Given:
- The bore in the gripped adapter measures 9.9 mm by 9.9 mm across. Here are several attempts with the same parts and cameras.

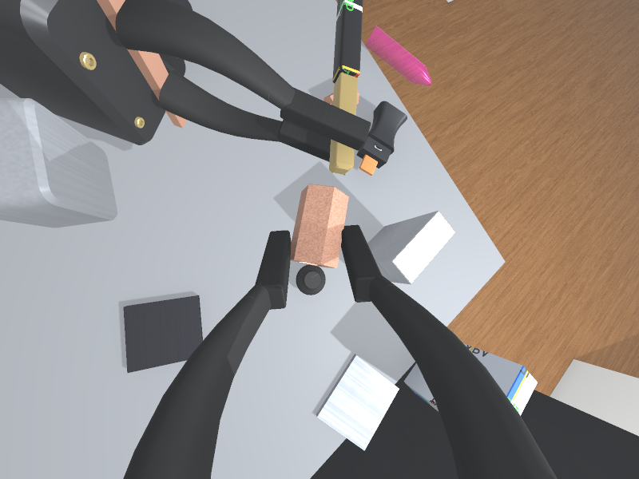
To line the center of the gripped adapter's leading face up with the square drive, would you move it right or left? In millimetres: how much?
Right, 7.1 mm

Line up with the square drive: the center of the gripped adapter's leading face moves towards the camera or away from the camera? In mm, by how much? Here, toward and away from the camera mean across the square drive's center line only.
Away, 3.2 mm

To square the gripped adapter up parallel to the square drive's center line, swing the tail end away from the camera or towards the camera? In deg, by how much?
Away, 2°

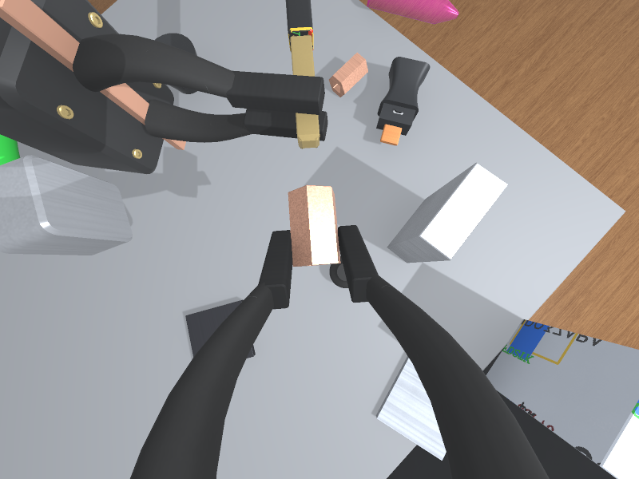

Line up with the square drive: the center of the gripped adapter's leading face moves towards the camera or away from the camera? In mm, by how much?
Towards, 9.9 mm

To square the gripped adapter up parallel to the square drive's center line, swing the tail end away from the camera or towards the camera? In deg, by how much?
0°

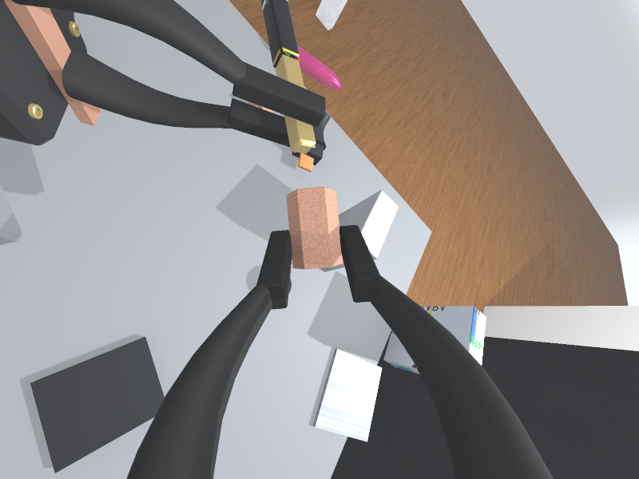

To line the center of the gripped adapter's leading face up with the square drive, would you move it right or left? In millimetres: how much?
Right, 0.7 mm

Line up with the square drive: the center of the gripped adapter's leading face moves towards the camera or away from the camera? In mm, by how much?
Away, 2.3 mm

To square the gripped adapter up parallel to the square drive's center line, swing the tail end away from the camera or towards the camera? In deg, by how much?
Towards, 9°

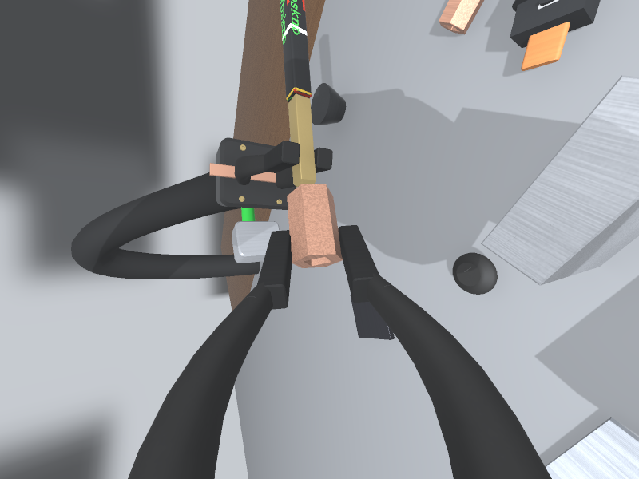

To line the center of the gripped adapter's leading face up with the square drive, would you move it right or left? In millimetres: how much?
Left, 2.5 mm

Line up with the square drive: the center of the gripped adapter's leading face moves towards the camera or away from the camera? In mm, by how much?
Away, 12.4 mm

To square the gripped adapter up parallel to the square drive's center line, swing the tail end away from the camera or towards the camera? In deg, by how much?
Away, 16°

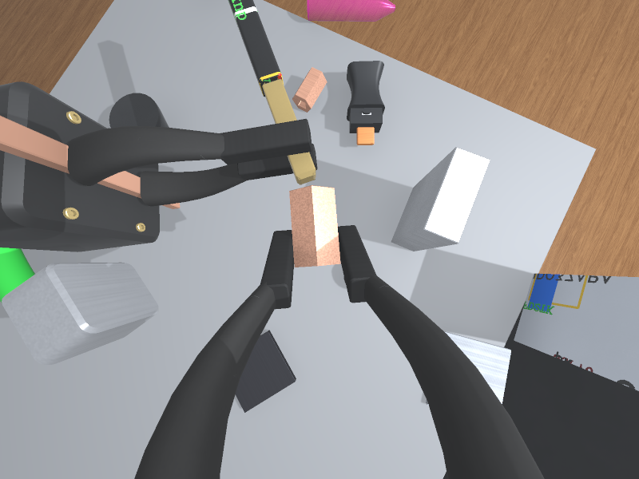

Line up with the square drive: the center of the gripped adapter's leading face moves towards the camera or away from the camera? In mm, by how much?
Towards, 2.2 mm

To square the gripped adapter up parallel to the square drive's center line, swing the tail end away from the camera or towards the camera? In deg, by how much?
Towards, 2°

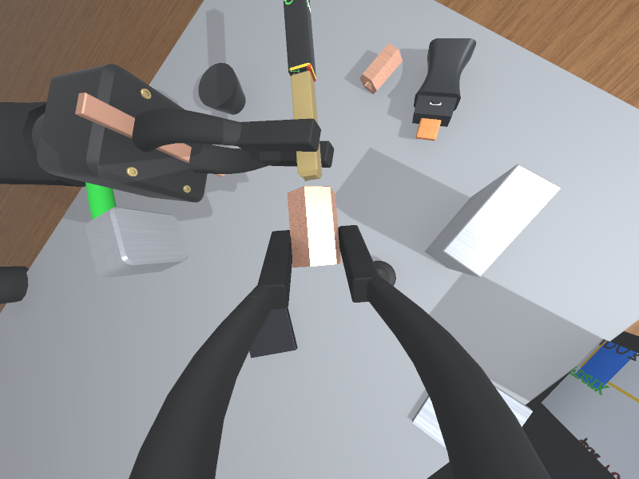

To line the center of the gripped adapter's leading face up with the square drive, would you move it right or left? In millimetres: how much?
0.0 mm

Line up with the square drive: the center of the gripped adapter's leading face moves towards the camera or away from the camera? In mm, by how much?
Towards, 0.1 mm

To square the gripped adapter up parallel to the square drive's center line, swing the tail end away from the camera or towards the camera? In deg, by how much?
0°

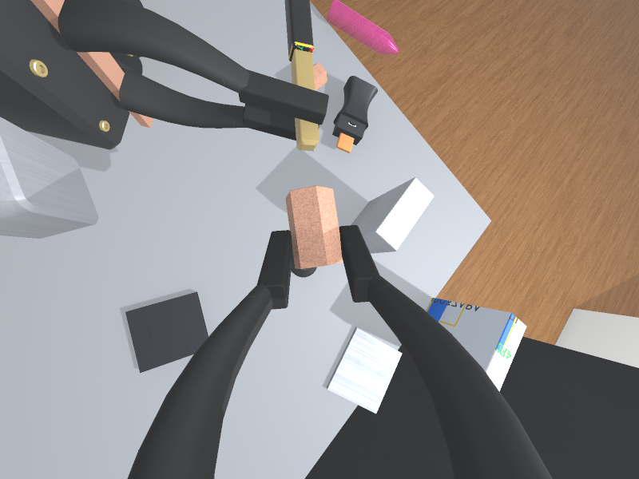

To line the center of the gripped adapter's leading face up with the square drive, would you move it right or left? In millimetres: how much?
Right, 1.4 mm

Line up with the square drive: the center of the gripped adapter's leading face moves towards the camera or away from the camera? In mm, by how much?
Away, 8.0 mm

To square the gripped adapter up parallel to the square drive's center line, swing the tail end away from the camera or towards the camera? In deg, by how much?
Towards, 1°

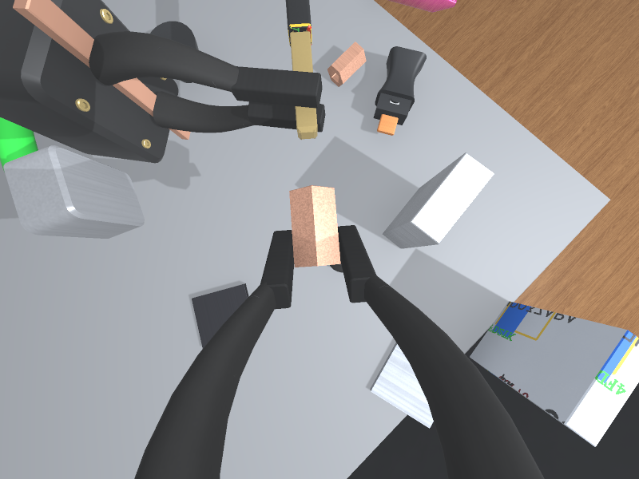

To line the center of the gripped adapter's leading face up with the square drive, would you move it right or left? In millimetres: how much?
0.0 mm

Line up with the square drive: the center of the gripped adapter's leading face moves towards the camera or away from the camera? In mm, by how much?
0.0 mm

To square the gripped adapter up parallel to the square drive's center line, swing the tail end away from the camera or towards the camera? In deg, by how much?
0°
